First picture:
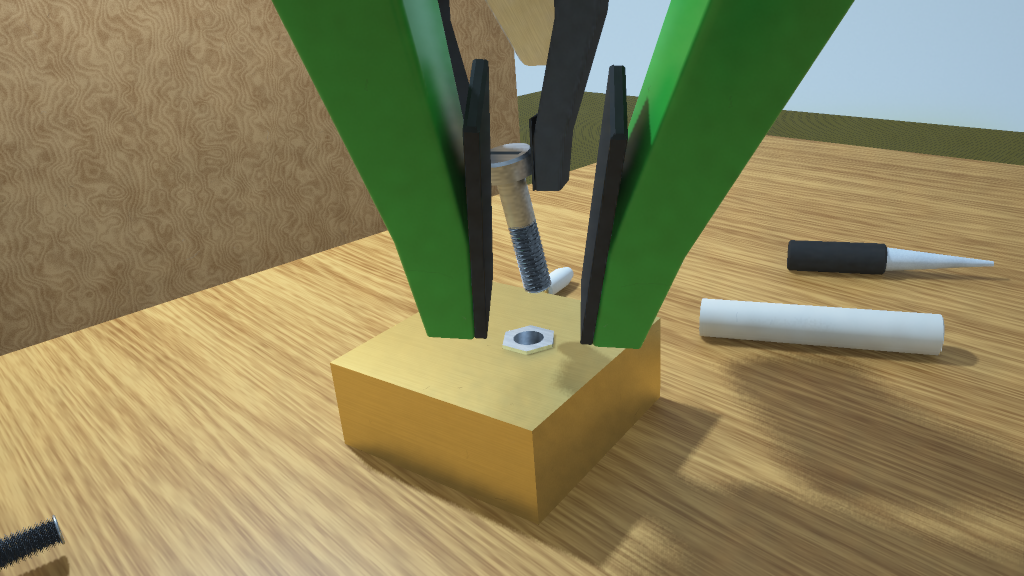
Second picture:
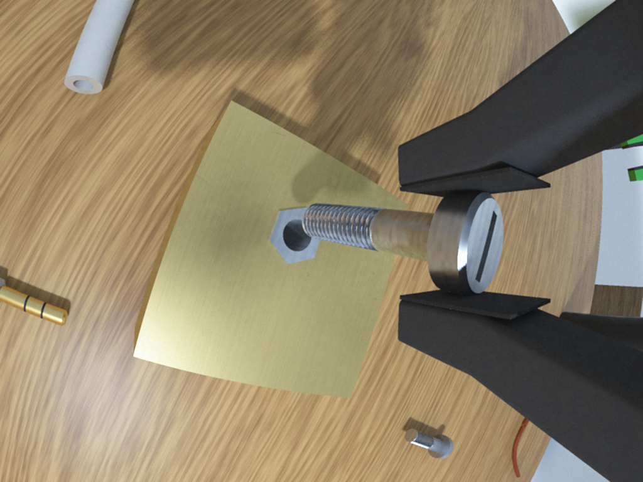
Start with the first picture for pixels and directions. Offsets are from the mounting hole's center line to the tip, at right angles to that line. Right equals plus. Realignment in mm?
-5 mm
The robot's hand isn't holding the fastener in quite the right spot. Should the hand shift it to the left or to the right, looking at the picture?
It should shift it to the left.
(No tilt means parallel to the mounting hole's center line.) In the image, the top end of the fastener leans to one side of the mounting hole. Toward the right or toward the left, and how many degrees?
Toward the left, 9.5°
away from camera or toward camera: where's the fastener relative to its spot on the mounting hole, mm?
away from camera, 3 mm
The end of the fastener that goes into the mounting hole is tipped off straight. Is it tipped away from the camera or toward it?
away
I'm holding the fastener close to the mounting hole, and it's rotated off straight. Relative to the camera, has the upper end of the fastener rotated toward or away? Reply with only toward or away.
toward
